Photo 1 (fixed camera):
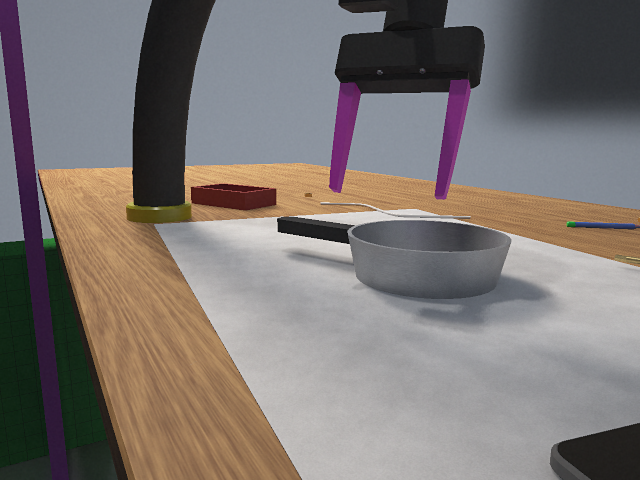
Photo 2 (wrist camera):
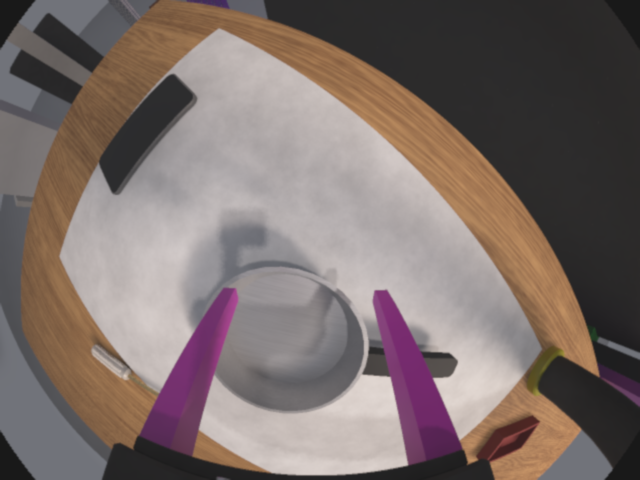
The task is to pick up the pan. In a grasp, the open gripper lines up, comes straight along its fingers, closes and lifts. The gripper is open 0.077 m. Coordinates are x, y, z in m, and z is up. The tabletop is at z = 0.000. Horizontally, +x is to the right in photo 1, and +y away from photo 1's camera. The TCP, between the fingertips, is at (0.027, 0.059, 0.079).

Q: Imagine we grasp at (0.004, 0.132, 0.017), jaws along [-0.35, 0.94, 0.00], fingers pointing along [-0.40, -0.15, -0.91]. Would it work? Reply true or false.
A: false
